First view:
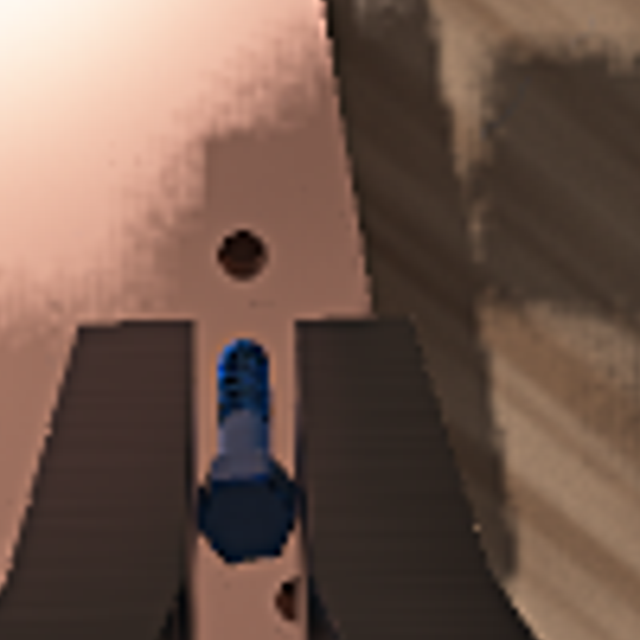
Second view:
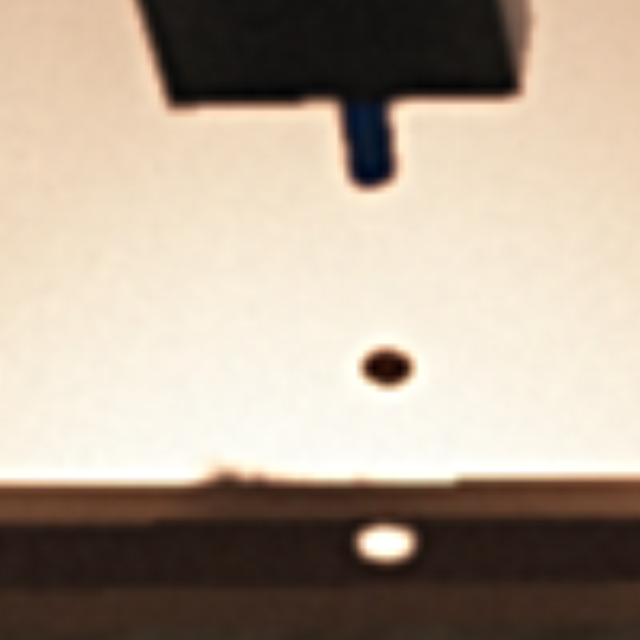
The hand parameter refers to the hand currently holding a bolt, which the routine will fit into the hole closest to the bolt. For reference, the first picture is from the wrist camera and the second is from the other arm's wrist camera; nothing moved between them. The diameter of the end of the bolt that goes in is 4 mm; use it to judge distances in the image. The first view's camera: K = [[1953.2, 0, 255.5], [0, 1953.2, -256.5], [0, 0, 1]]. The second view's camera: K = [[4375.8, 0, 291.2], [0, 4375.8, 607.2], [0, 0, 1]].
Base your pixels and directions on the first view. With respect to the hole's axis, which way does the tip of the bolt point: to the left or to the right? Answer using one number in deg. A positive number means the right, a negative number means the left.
-0.1

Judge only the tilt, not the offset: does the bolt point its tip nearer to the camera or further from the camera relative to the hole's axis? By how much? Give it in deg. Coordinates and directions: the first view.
6.2° nearer

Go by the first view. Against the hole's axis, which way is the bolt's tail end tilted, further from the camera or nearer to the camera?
Further

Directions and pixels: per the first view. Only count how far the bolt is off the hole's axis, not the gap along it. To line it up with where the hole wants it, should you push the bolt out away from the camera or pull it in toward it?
Pull in

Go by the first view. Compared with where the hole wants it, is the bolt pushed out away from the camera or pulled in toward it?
Pushed out
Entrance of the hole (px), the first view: (243, 255)
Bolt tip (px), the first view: (243, 361)
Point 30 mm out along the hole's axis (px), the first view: (245, 394)
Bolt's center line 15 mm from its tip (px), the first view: (246, 467)
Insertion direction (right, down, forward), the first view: [-0.01, -0.07, 1.00]
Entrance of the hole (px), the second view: (387, 367)
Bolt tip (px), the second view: (372, 173)
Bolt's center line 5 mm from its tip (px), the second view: (366, 122)
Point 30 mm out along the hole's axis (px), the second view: (397, 75)
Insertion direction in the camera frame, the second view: [0.00, 0.62, 0.78]
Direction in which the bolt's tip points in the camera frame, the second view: [0.10, 0.63, 0.77]
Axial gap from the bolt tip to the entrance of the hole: 20 mm
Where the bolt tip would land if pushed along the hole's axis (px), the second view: (367, 365)
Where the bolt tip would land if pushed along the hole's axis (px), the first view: (242, 272)
